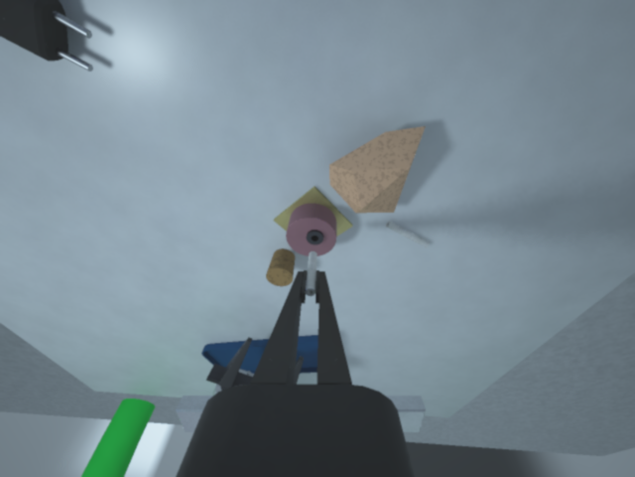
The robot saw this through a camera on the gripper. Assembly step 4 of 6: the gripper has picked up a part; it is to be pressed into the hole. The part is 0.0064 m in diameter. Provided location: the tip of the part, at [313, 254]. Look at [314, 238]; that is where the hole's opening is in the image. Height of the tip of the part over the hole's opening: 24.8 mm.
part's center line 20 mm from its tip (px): [312, 268]
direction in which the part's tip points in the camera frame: [0.00, -0.44, 0.90]
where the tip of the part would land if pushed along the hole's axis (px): [315, 235]
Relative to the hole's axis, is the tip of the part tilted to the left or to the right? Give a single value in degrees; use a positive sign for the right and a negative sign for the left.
-1
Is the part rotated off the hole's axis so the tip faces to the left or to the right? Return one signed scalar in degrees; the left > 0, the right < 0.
+1
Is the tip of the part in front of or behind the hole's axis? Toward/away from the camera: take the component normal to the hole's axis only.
in front
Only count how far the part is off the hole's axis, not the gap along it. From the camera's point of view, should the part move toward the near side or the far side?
Toward the far side.
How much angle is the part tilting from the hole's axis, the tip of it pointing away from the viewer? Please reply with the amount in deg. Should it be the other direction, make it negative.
+15
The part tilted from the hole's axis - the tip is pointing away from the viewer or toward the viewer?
away
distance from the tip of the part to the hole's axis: 4 mm
